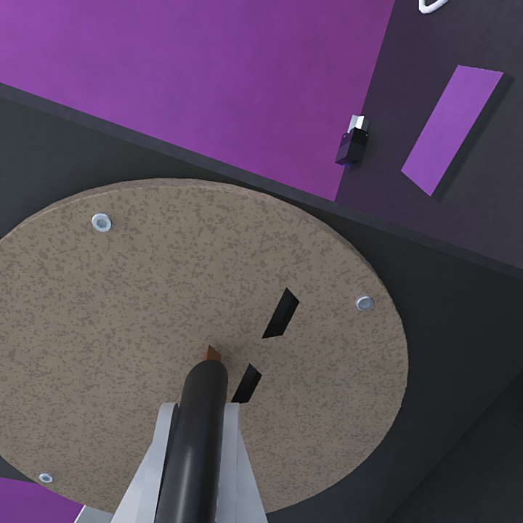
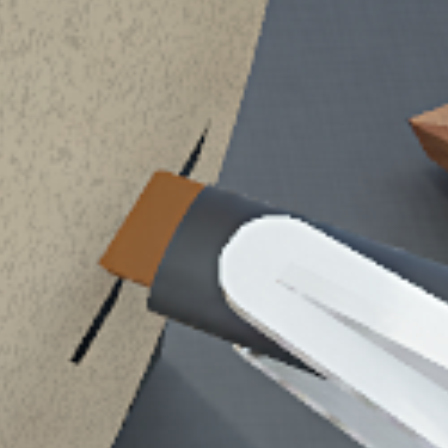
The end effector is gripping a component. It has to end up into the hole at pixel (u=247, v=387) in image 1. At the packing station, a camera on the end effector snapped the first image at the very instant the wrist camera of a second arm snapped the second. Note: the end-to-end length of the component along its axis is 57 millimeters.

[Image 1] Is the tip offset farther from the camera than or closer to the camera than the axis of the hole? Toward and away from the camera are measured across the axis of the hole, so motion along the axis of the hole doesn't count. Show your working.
Image 1: tip at (208, 366), hole at (247, 387)
Image 2: tip at (126, 227), hole at (99, 319)
Let g be the gap along the axis, d the offset away from image 1's camera, and s the offset to the right in image 1
s ≈ -13.5 mm
In image 1 it looks -6.9 mm out along the axis: 0.72 g + 0.69 d + 0.04 s = -6.9
In image 2 it looks -1.4 mm out along the axis: 0.98 g - 0.06 d + 0.2 s = -1.4
Solving: g = 0.7 mm, d = -10.0 mm
=> closer
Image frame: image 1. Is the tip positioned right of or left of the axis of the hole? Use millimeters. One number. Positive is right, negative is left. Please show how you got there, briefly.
Tip at (208, 366), hole at (247, 387)
Gap along the axis ≈ 0.7 mm
Pushed straight in, it lands at (208, 365)
Its miss has a component of 39.3 px left
Scale that way ≈ 2.91 px/mm
Offset = 39.3 / 2.91 = 13.5 mm
=> -13.5
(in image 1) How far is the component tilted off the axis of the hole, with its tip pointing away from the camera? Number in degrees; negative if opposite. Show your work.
If it were straight, the component would be seen about 44° from end-on
It's seen about 44° from end-on
Its tail end leans 44 - 44 = 0°
=> 0
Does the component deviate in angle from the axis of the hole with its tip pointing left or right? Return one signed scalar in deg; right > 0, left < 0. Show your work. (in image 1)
Tip at (208, 366)
30 mm back along its center line: (196, 444)
If it were straight, that would be at (200, 443)
The difference has a component of 4.4 px left
At about 3.67 px/mm, that's 4.4 / 3.67 = 1.2 mm
Its tail end leans asin(1.2 / 30) = 2° that way, so its tip points right
=> +2
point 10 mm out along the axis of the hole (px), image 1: (247, 409)
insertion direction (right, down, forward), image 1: [-0.04, -0.49, 0.87]
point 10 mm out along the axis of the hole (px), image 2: (161, 344)
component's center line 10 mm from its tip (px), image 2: (192, 250)
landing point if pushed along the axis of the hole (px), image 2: (122, 225)
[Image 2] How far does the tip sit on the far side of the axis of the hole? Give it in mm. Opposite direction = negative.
-9.2
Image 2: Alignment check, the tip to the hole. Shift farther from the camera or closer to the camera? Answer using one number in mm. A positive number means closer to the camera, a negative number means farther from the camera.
-9.2
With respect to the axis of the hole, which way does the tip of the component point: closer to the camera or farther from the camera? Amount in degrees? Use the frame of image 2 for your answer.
2° farther
